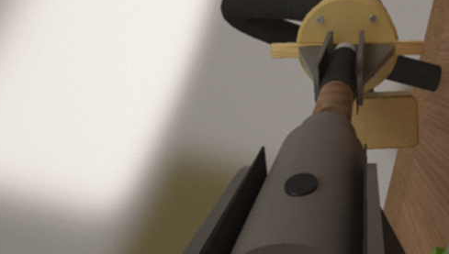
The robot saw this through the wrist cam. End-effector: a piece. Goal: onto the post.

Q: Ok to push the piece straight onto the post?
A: Yes. It's lined up and straight, so push it straight on.
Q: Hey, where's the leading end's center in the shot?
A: (327, 138)
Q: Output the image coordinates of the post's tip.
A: (331, 121)
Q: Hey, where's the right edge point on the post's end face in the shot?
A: (346, 124)
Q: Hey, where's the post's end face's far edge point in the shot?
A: (328, 134)
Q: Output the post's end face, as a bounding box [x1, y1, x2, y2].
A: [315, 106, 346, 135]
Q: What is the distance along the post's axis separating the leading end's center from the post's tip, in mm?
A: 11.3
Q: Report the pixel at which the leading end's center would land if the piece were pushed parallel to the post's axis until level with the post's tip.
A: (331, 121)
